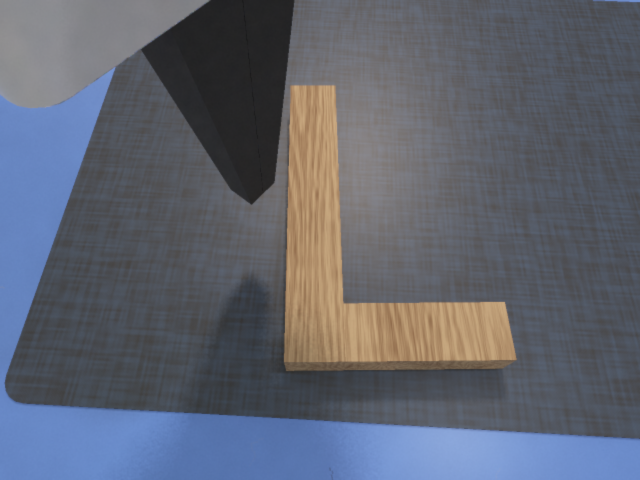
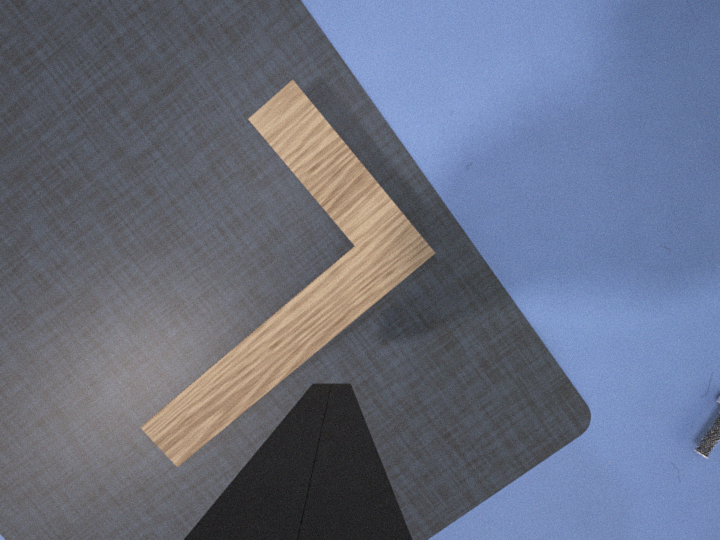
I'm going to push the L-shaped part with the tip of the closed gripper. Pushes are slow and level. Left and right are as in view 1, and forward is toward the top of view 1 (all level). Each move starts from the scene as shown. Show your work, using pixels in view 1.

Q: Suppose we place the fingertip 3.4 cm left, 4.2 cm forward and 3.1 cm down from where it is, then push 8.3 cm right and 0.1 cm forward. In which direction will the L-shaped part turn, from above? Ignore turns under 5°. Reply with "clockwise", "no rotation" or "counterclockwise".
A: Center of mass: (345, 246)
Path: (198, 153) to (363, 152)
Looking along the push, its line passes 5.3 cm left of the center of mass.
Pushing on the left turns it clockwise.
Answer: clockwise

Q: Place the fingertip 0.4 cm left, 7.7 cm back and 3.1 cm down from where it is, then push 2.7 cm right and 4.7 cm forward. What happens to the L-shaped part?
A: Center of mass: (345, 246)
Path: (238, 402) to (309, 288)
Looking along the push, its line passes 0.4 cm left of the center of mass.
The fingertip meets that side 59° from head-on, so it slides along it, and the force ends up right of the center of mass.
That turns it counterclockwise.
Answer: It slides, and turns counterclockwise by about 10° (seen from above).

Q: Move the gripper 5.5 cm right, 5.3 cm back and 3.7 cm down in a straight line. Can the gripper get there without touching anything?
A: Path of the gripper's tip: (253, 188) to (386, 344)
Height above the table: 3.8 cm to 0.1 cm
After 5.2 cm, a finger hits the L-shaped part at (337, 301).
Answer: No

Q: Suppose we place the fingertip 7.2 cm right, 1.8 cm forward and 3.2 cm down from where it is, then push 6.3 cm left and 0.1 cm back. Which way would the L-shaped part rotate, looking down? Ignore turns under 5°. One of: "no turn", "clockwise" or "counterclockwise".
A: Center of mass: (345, 246)
Path: (414, 194) to (283, 195)
Looking along the push, its line passes 2.9 cm right of the center of mass.
Pushing on the right turns it counterclockwise.
Answer: counterclockwise

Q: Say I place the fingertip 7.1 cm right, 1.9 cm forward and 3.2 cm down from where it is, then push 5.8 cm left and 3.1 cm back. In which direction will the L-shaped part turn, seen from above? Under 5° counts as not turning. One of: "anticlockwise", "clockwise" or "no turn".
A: Center of mass: (345, 246)
Path: (412, 193) to (290, 251)
Looking along the push, its line passes 1.0 cm right of the center of mass.
Pushing on the right turns it counterclockwise.
Answer: anticlockwise

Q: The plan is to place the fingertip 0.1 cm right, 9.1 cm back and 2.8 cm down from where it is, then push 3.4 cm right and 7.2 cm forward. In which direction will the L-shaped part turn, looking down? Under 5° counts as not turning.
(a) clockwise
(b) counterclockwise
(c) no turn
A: Center of mass: (345, 246)
Path: (249, 441) to (339, 262)
Looking along the push, its line passes 0.1 cm right of the center of mass.
That leaves almost no lever to turn it.
Answer: c

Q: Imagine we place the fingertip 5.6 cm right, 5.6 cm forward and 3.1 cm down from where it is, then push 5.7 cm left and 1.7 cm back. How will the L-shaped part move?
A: Center of mass: (345, 246)
Path: (376, 132) to (264, 157)
Looking along the push, its line passes 5.9 cm right of the center of mass.
Pushing on the right turns it counterclockwise.
Answer: It slides, and turns counterclockwise by about 25° (seen from above).

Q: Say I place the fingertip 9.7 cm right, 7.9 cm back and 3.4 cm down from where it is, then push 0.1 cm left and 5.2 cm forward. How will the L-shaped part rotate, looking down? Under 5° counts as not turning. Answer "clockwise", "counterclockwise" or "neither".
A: Center of mass: (345, 246)
Path: (500, 409) to (478, 283)
Looking along the push, its line passes 5.8 cm right of the center of mass.
Pushing on the right turns it counterclockwise.
Answer: counterclockwise
